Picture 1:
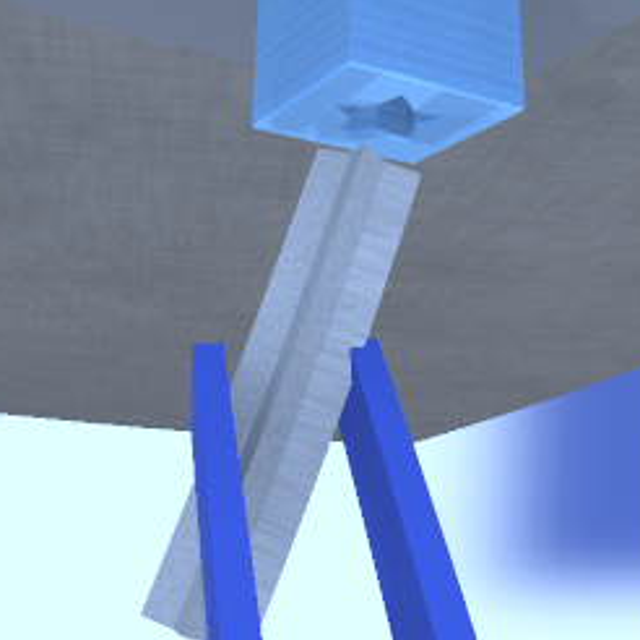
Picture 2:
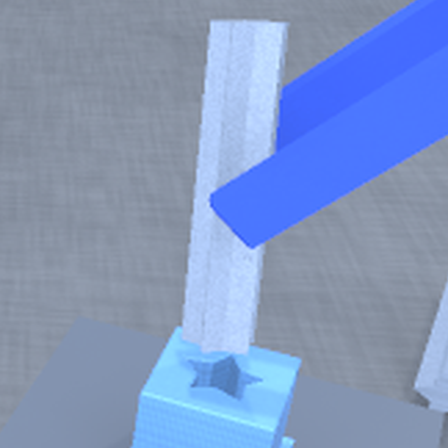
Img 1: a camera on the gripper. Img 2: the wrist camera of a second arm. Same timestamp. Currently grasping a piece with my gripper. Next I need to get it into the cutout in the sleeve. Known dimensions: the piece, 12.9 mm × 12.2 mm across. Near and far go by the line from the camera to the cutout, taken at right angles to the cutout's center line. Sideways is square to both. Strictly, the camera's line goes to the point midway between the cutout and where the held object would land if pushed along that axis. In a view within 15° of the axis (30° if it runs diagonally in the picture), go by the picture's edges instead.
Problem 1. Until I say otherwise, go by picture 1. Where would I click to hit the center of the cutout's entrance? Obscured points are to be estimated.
(385, 120)

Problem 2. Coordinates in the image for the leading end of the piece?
(370, 167)

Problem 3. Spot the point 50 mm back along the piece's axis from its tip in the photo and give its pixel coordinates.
(222, 574)

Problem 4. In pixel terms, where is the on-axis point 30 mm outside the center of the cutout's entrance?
(378, 371)

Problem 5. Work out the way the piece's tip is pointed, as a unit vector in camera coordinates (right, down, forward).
[0.37, -0.88, 0.30]

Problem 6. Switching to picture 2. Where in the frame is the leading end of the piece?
(219, 344)

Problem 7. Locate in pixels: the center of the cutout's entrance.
(222, 374)

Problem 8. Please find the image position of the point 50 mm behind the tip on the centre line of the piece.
(247, 66)

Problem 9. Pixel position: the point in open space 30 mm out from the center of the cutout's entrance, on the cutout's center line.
(250, 231)

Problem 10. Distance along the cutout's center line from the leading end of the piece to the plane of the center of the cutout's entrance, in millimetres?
5.6 mm

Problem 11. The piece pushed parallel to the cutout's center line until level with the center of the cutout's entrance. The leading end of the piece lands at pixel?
(214, 369)

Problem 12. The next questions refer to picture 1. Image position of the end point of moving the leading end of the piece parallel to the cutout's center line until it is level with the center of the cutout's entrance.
(371, 123)

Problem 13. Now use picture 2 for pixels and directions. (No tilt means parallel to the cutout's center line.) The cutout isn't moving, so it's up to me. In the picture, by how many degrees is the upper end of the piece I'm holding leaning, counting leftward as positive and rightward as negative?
5°

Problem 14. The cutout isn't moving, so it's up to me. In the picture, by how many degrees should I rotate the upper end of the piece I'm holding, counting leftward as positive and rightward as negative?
-5°

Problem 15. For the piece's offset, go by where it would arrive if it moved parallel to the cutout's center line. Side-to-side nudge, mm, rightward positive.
1.6 mm

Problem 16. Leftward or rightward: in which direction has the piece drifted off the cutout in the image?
Leftward

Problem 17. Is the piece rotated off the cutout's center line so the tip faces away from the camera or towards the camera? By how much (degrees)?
Towards, 16°

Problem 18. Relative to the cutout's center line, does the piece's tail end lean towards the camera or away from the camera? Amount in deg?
Away, 16°

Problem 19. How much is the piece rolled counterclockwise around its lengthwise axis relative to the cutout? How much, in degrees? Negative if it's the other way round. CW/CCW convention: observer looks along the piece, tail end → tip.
21

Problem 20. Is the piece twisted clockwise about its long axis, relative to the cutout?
No

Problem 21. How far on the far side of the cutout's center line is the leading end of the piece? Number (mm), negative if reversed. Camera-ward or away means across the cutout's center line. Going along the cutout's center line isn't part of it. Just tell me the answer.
1.1

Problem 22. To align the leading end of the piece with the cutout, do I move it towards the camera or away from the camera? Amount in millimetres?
Towards, 1.1 mm

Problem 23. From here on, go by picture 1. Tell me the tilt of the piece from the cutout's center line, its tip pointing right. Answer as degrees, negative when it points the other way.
16

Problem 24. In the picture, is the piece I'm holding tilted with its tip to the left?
No

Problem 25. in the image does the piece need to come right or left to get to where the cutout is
right

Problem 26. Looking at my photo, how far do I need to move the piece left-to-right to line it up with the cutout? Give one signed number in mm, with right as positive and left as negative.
+1.6 mm
